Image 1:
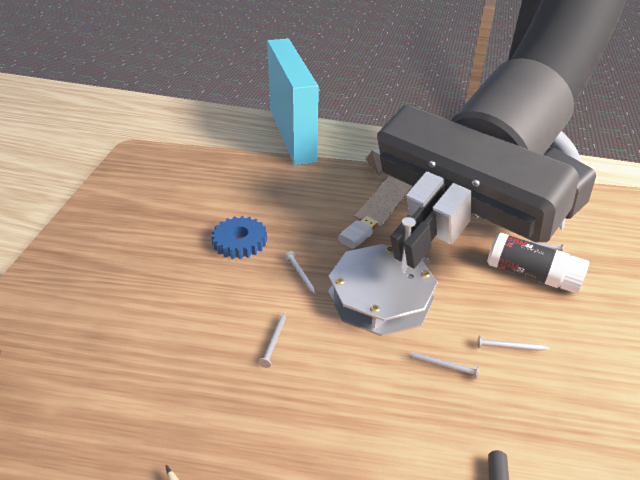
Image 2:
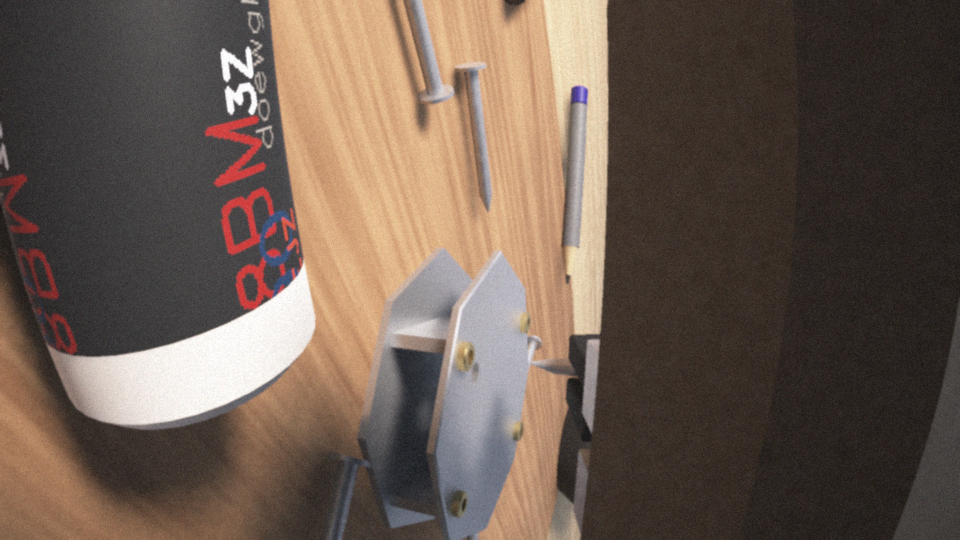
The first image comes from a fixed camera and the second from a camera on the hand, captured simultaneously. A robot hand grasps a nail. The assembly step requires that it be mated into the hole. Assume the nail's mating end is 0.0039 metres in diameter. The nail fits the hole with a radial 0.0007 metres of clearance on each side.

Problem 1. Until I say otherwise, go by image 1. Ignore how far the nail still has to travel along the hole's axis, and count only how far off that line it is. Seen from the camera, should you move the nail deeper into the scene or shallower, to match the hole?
Deeper
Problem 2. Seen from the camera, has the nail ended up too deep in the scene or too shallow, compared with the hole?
Too shallow
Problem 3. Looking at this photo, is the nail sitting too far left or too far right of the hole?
It's sitting too far left.
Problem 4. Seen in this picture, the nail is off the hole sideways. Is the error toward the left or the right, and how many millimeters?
Toward the left, 5.0 mm
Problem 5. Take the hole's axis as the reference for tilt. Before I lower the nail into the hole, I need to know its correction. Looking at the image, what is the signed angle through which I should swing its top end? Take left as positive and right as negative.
-2°
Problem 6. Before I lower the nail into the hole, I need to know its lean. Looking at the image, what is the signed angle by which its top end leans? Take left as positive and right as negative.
2°
